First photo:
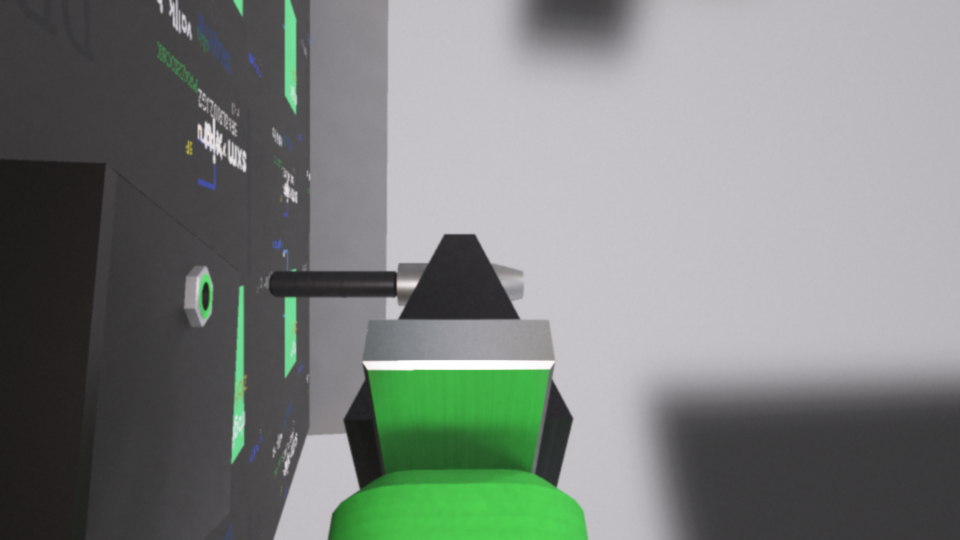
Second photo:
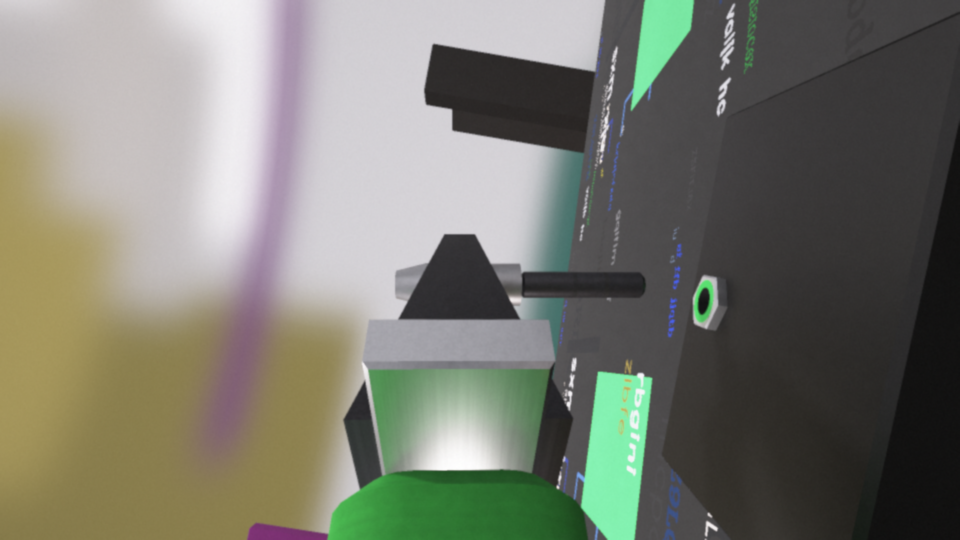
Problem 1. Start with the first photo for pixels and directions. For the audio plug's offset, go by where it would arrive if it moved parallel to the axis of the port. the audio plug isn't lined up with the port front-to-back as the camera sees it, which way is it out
back, away from the camera

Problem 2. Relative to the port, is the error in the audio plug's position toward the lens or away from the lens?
Away from the lens

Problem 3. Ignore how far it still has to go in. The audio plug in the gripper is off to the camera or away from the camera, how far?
Away from the camera, 2 mm.

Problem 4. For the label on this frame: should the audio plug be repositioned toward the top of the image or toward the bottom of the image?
Bottom

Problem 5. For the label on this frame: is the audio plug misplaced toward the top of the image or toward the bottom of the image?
Top

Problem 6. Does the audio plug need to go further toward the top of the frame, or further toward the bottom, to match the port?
Further toward the bottom

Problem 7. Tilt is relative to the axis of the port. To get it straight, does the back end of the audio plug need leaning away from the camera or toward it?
Away from the camera

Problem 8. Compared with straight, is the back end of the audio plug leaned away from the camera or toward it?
Toward the camera
